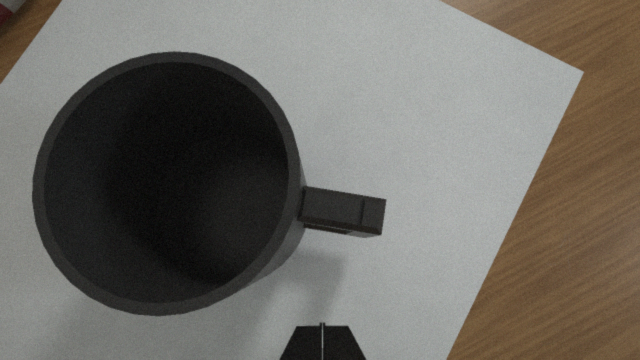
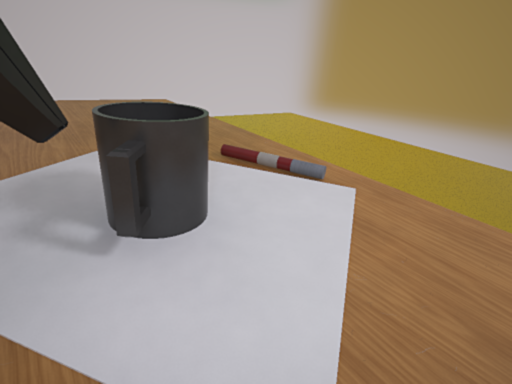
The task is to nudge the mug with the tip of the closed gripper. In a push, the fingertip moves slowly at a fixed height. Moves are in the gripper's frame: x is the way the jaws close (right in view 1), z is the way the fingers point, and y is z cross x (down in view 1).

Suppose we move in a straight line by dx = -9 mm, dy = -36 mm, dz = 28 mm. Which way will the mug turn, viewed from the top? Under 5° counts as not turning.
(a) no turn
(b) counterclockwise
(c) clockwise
b

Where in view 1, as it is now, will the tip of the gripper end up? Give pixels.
[291, 185]

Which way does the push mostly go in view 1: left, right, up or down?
up

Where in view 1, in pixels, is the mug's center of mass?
[226, 198]

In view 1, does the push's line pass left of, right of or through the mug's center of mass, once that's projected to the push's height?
Right of it
